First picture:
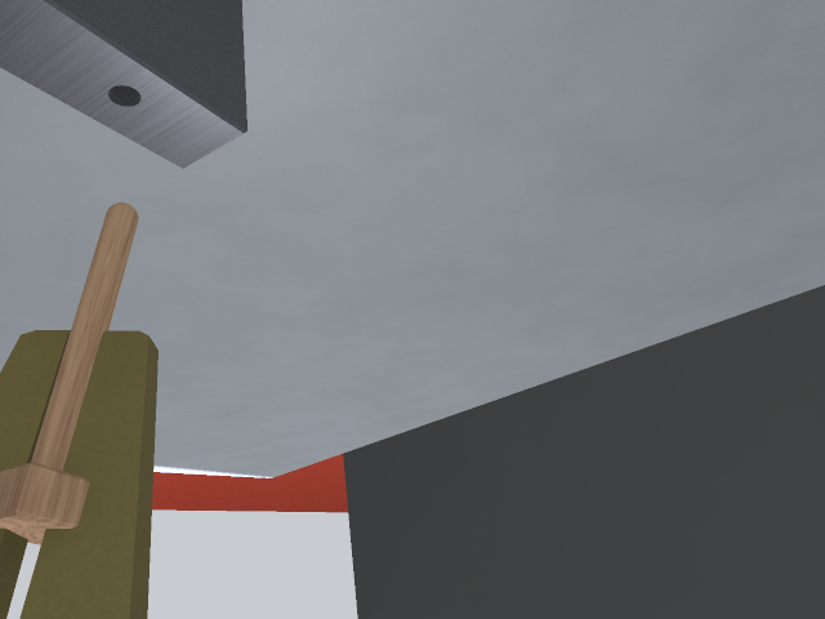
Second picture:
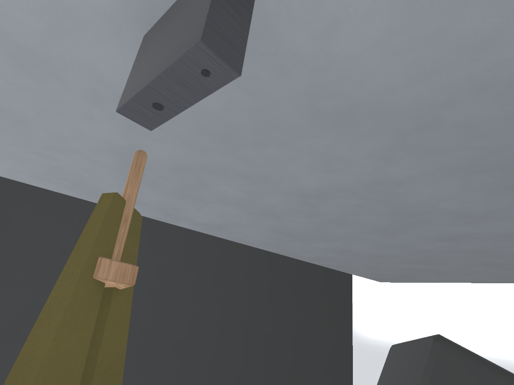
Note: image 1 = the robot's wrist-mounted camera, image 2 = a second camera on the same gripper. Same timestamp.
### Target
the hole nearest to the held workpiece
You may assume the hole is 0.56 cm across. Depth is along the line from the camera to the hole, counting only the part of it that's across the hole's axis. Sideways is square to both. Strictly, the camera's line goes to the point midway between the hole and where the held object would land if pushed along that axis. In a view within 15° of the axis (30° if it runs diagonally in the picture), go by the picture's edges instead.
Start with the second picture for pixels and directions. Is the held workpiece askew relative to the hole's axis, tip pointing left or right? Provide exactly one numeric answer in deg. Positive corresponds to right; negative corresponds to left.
-1.4
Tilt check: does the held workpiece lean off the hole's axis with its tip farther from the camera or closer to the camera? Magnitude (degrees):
Farther, 10.9 deg
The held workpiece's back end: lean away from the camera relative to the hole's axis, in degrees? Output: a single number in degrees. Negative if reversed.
-10.9
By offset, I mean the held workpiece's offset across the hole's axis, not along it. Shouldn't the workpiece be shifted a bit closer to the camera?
Yes
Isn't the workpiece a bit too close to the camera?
No
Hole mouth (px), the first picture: [124, 96]
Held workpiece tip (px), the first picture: [125, 206]
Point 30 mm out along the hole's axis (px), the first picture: [118, 240]
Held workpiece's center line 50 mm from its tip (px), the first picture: [41, 499]
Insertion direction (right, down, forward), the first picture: [-0.13, -0.91, 0.40]
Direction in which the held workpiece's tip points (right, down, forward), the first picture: [0.01, -0.85, 0.52]
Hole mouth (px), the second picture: [158, 106]
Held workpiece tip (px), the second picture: [142, 151]
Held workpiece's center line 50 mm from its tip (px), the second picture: [108, 271]
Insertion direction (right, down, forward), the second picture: [0.12, -0.92, 0.38]
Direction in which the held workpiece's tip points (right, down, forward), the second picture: [0.01, -0.85, 0.52]
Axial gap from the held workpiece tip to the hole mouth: 22.6 mm
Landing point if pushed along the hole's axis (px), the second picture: [155, 107]
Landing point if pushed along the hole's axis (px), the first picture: [129, 101]
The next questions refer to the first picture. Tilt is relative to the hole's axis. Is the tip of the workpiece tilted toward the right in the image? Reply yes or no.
yes
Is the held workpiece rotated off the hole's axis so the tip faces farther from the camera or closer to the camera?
Farther
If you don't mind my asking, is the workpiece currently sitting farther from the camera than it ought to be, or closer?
farther
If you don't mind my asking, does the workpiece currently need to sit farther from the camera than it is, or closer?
closer
